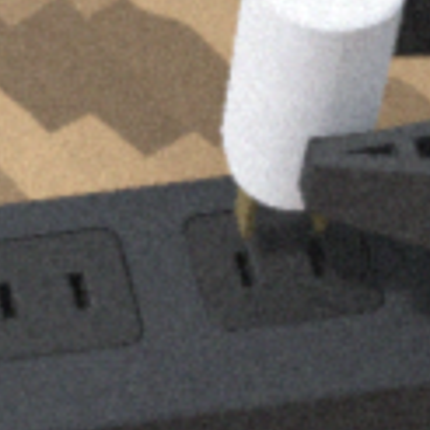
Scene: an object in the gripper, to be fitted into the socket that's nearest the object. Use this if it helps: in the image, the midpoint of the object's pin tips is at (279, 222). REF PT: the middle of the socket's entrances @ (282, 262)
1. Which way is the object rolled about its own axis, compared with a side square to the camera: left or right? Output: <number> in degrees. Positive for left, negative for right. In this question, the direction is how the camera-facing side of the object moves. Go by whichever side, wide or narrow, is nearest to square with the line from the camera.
-21
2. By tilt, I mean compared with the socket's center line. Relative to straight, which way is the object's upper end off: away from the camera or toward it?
Its upper end is off away from the camera.
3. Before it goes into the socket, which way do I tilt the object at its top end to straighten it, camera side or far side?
Camera side
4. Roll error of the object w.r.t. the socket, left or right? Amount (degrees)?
2° left
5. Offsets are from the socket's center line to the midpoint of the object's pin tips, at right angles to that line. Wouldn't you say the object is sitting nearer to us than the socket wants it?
No
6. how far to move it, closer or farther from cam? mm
closer, 4.4 mm
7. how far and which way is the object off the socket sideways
2.1 mm left
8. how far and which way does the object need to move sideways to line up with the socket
2.1 mm right
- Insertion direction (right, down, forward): [0.01, 0.62, 0.79]
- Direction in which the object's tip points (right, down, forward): [0.01, 0.66, 0.76]
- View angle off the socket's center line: 36°
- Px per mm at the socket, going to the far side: 4.7
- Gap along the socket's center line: 5.3 mm
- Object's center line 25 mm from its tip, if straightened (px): (299, 132)
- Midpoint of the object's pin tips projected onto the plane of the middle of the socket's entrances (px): (275, 240)
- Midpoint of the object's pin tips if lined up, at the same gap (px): (286, 244)
